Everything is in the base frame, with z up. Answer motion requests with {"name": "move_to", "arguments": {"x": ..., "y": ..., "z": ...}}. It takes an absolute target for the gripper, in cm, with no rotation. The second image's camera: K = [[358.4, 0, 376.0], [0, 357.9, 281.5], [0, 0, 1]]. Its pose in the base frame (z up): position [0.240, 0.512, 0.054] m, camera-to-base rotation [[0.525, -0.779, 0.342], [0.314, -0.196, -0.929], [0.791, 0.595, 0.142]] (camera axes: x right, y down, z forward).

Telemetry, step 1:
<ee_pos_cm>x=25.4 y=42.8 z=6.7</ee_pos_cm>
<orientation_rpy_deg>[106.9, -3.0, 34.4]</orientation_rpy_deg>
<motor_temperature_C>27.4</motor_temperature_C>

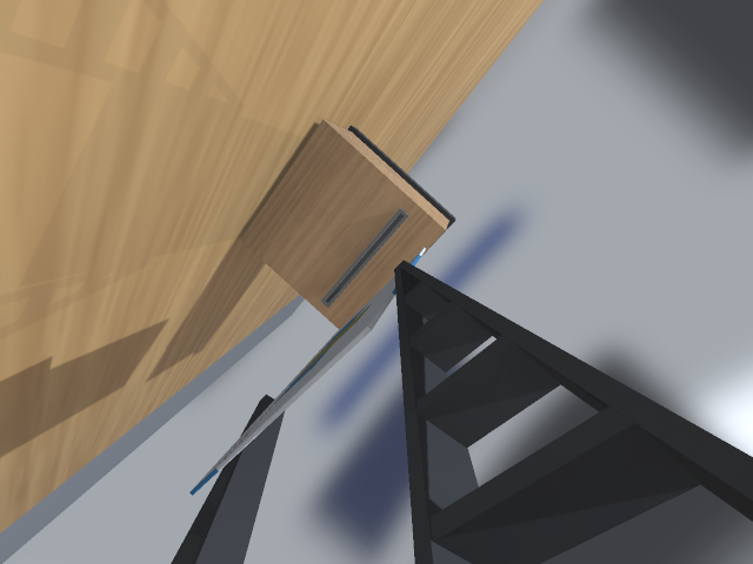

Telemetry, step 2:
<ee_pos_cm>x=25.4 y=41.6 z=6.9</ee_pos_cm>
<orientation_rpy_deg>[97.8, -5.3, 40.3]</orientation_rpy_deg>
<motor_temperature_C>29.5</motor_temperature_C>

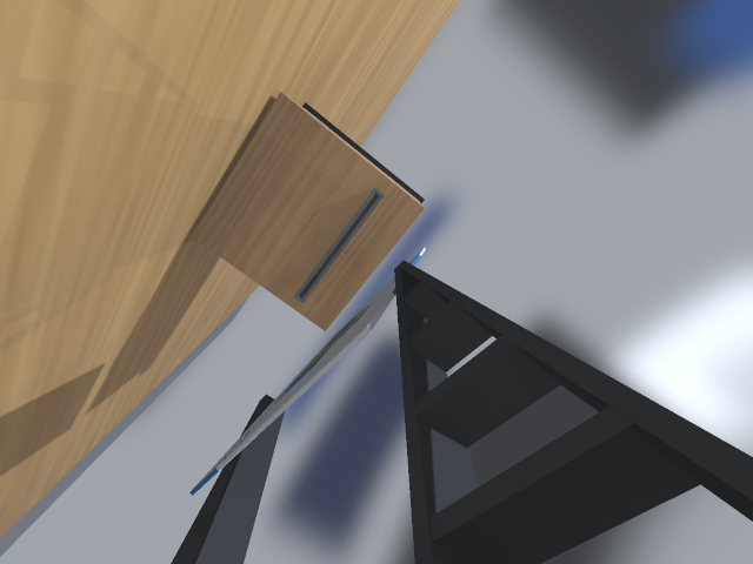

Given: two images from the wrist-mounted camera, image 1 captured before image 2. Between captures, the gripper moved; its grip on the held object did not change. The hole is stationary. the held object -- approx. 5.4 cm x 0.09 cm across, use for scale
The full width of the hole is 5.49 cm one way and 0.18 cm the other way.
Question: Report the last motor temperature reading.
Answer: 29.5 C
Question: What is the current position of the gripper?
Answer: x=25.4 y=41.6 z=6.9
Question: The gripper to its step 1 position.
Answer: {"name": "move_to", "arguments": {"x": 25.4, "y": 42.8, "z": 6.7}}
